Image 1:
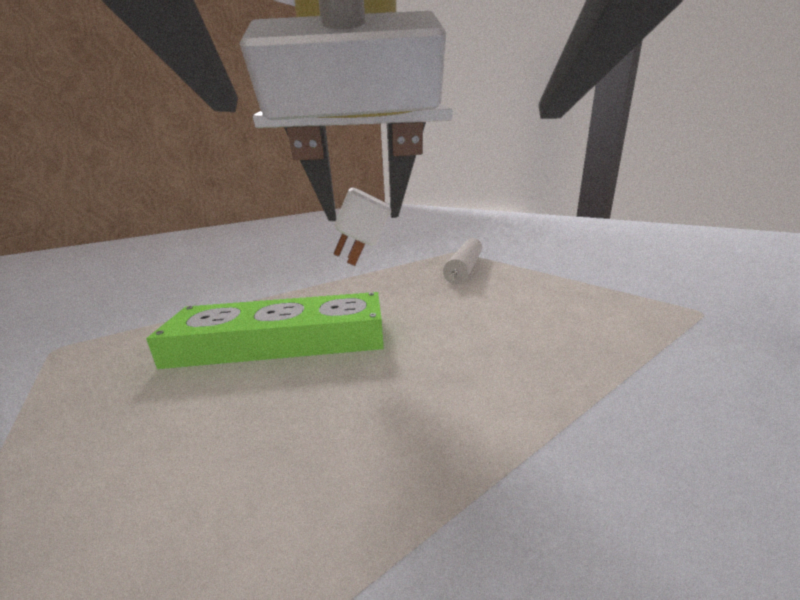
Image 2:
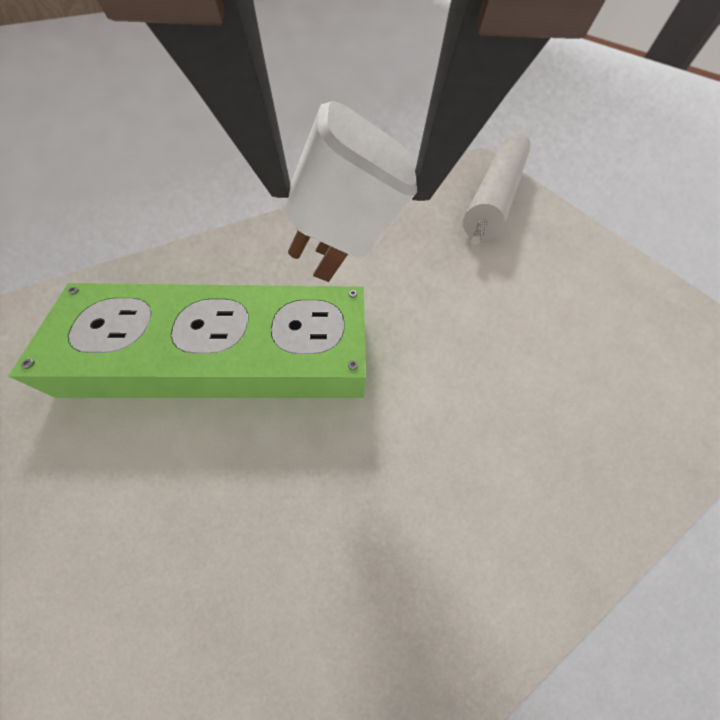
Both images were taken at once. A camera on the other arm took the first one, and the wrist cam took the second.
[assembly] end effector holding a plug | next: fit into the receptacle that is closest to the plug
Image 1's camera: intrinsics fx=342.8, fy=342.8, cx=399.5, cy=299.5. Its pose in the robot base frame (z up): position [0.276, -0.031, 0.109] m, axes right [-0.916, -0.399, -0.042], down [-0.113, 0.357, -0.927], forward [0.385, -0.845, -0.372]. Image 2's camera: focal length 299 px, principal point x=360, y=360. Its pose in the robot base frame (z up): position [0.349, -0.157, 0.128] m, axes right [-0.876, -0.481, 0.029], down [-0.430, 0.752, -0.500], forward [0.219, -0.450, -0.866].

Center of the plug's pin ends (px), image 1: x=344, y=258
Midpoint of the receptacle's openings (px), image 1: x=343, y=306
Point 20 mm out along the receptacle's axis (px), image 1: x=340, y=279
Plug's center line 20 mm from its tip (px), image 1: x=355, y=232
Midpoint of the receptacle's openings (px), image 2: x=308, y=325
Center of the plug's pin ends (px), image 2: x=308, y=260
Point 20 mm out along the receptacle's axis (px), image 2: x=302, y=295
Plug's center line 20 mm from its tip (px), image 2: x=332, y=219
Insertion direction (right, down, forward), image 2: [-0.03, 0.50, 0.87]
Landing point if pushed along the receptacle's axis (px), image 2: x=317, y=316
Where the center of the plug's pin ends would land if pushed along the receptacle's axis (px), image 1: x=348, y=303
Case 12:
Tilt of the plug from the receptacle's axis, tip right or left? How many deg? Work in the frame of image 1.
28 deg left
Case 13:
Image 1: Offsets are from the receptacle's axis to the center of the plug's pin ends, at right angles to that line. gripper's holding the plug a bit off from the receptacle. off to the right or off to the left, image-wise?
to the right
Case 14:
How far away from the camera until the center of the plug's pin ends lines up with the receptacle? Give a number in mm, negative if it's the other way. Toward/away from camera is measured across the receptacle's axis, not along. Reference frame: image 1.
-5
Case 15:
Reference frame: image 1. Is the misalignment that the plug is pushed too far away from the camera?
Yes
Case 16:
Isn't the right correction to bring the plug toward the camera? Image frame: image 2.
Yes
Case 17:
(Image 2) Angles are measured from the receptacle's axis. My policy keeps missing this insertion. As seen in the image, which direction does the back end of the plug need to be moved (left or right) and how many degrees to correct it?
Left, 28 degrees
